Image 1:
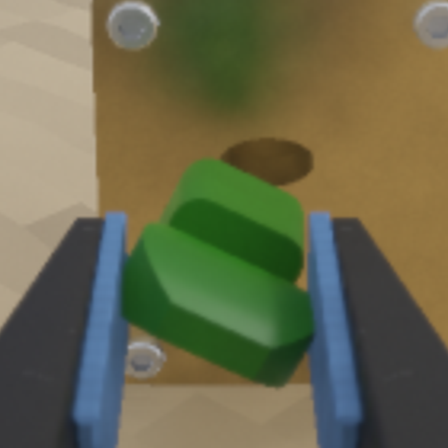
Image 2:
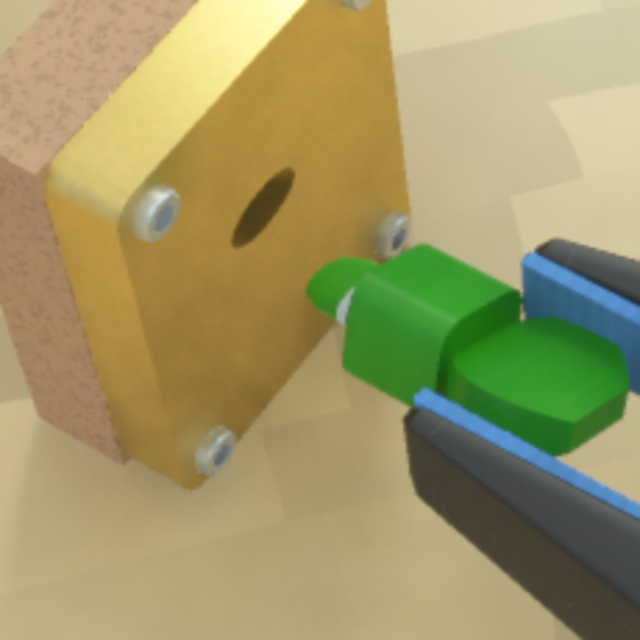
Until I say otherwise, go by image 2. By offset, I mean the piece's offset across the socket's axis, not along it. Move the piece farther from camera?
Yes
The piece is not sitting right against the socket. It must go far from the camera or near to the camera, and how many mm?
Far from the camera, by 3.5 mm.
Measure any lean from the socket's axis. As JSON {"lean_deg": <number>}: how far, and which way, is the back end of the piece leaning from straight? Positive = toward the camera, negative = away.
{"lean_deg": 8}
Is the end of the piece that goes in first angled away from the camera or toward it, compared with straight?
away
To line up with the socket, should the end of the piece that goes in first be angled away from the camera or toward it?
toward
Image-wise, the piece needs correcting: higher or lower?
Higher
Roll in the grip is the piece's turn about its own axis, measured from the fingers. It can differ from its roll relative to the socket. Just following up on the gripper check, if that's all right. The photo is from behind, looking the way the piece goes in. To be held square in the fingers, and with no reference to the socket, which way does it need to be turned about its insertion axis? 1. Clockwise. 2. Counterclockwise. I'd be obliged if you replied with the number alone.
2
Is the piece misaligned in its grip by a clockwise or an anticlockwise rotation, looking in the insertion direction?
Clockwise
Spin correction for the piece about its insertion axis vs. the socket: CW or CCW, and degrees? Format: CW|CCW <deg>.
CCW 26
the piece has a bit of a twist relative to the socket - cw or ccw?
cw
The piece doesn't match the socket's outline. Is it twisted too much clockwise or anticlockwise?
clockwise
